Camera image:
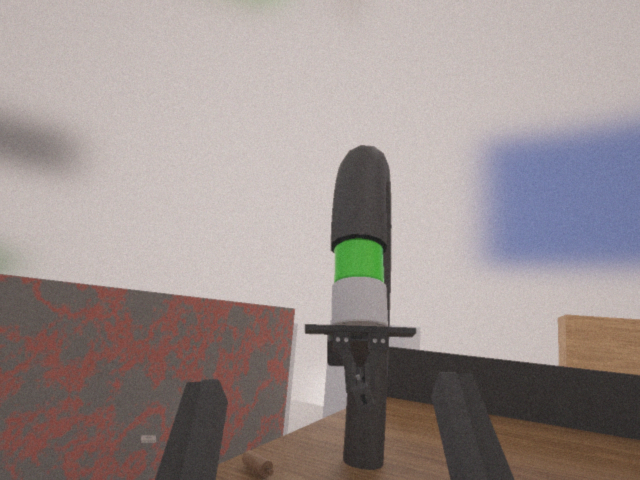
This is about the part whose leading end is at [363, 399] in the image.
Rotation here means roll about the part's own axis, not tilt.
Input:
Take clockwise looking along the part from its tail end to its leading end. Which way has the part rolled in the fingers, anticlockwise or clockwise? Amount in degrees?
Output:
22° clockwise

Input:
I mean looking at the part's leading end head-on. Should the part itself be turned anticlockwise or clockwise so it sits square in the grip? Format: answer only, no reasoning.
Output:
Clockwise

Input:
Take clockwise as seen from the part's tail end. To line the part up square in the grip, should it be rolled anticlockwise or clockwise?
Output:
Anticlockwise
